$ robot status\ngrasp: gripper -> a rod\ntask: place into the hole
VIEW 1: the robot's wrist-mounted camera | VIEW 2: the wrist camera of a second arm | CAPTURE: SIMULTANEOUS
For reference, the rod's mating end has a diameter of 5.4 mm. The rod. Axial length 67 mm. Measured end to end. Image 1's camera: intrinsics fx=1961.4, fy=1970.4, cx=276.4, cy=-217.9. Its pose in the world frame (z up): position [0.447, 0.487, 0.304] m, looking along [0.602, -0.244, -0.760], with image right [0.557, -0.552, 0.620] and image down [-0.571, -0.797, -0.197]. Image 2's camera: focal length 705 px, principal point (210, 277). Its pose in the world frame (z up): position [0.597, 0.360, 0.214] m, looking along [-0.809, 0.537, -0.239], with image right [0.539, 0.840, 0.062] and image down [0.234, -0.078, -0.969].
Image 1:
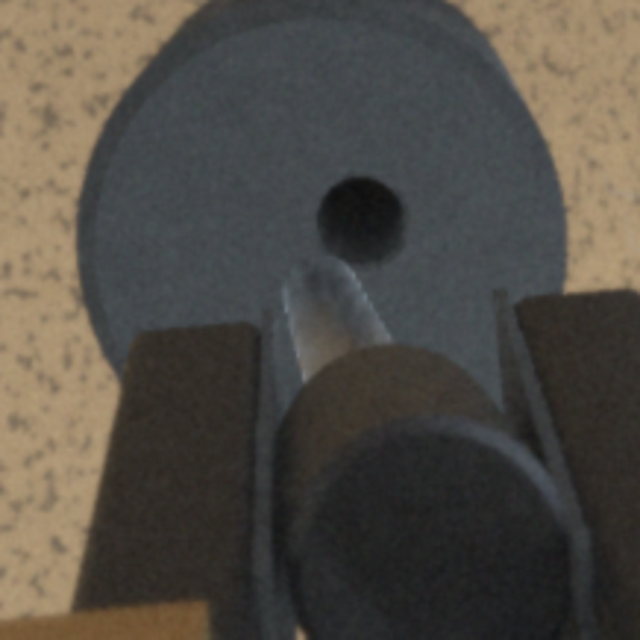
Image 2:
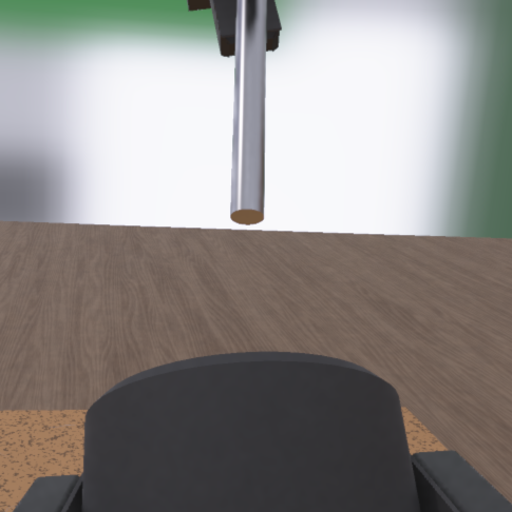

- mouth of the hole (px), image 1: (360, 221)
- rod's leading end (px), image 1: (321, 295)
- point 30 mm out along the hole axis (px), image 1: (359, 314)
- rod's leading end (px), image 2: (247, 217)
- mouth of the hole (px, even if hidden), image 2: (254, 395)
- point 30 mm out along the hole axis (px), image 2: (238, 207)
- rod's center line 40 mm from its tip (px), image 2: (251, 18)
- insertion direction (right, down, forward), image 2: [0.05, 0.88, -0.48]
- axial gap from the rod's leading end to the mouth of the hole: 29.7 mm
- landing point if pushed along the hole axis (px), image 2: (264, 401)
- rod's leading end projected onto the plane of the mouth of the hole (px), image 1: (329, 207)
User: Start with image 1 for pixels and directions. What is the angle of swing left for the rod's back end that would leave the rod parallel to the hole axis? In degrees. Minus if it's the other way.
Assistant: +4.6
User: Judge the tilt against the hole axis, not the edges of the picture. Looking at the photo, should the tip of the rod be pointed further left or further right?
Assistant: It should be pointed further right.
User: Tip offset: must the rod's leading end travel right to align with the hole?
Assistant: yes
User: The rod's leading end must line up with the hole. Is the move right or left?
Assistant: right
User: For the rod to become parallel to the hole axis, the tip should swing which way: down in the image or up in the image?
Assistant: up
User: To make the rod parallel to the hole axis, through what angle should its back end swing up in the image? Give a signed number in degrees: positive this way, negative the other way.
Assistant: -5.9
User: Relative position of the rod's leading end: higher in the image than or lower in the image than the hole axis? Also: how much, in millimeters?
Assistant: higher, 1.2 mm
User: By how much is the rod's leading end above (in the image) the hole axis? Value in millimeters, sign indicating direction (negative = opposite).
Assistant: +1.2
